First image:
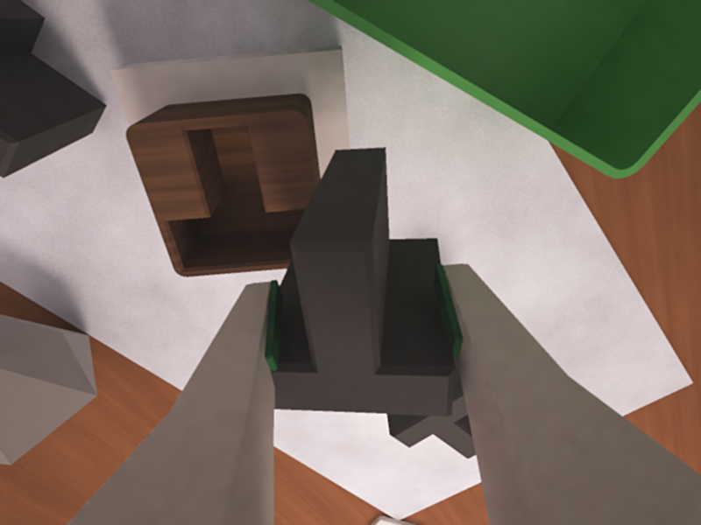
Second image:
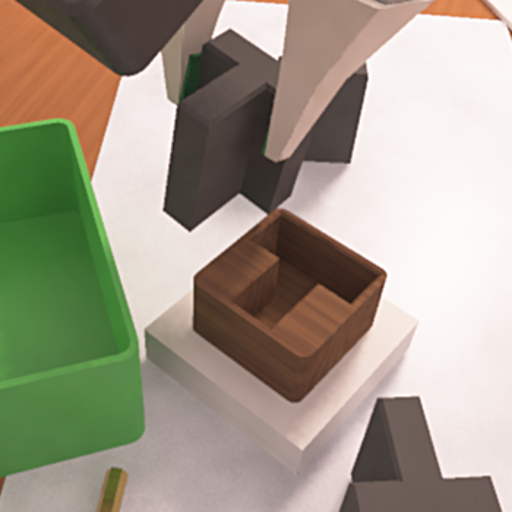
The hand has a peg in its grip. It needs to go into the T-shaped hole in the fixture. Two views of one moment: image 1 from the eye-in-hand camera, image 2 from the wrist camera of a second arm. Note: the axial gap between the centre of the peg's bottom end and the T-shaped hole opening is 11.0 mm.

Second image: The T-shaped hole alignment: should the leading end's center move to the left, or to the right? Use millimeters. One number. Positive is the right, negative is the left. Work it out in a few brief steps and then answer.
Leading end at (213, 194), T-shaped hole at (291, 276)
Gap along the axis ≈ 11.0 mm
Pushed straight in, it lands at (212, 217)
Its miss has a component of 83.5 px to the left
Scale that way ≈ 2.84 px/mm
Offset = 83.5 / 2.84 = 29.4 mm
Answer: 29.4

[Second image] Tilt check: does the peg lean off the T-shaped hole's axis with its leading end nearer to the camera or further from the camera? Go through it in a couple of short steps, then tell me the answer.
Leading end at (213, 194)
50 mm back along its center line: (236, 85)
If it were straight, that would be at (218, 73)
The difference has a component of 9.0 px nearer to the camera
At about 1.94 px/mm, that's 9.0 / 1.94 = 4.6 mm
Its back end leans asin(4.6 / 50) = 5° that way, so its leading end points further from the camera
Answer: further

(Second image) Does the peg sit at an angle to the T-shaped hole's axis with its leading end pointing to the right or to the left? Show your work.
Leading end at (213, 194)
50 mm back along its center line: (236, 85)
If it were straight, that would be at (218, 73)
The difference has a component of 20.2 px to the right
At about 3.31 px/mm, that's 20.2 / 3.31 = 6.1 mm
Its back end leans asin(6.1 / 50) = 7° that way, so its leading end points to the left
Answer: left

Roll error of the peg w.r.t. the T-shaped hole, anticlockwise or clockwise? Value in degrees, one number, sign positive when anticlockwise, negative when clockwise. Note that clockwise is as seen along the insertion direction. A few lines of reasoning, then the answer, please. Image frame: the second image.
Across its leading end, its midline runs from (175, 165) to (253, 225)
Matched to the T-shaped hole, that would run from (176, 165) to (252, 225)
So it's rolled about 1° anticlockwise
Answer: 1

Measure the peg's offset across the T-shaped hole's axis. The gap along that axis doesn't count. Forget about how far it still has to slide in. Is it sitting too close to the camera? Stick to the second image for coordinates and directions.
No

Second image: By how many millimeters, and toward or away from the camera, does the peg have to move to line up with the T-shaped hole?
25.1 mm toward the camera.
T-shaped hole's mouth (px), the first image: (234, 202)
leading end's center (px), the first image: (366, 217)
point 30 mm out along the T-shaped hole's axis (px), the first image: (208, 253)
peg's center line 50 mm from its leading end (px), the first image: (342, 340)
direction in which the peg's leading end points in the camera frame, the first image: [0.12, -0.53, 0.84]
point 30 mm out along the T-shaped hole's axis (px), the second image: (301, 212)
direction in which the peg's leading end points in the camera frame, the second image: [-0.15, 0.57, 0.81]
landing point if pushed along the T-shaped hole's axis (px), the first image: (363, 201)
